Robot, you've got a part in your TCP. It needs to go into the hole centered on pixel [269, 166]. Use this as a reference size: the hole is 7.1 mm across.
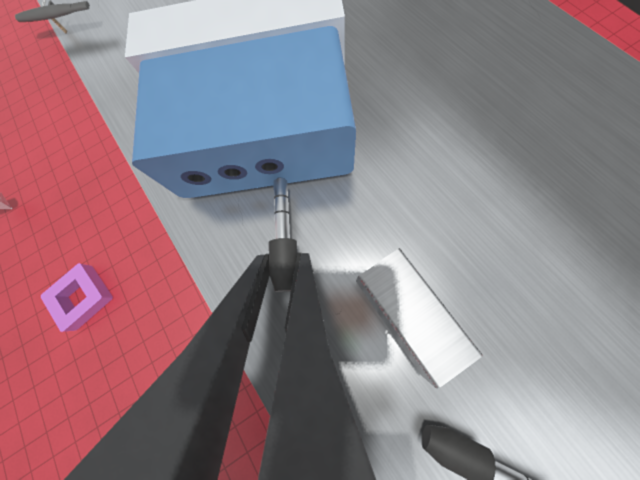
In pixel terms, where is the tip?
(280, 179)
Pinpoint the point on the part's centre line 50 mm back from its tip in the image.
(284, 288)
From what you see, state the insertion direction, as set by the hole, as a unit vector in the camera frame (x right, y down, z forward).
[-0.12, -0.96, 0.26]
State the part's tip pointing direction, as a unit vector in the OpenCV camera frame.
[-0.07, -0.96, 0.26]
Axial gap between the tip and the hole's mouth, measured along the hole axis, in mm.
2.4 mm
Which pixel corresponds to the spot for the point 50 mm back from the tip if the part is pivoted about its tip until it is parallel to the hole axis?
(289, 287)
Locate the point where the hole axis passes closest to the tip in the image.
(270, 171)
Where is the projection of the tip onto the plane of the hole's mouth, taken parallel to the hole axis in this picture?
(279, 175)
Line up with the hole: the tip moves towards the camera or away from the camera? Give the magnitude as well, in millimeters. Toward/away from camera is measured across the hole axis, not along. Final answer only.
Towards, 7.4 mm
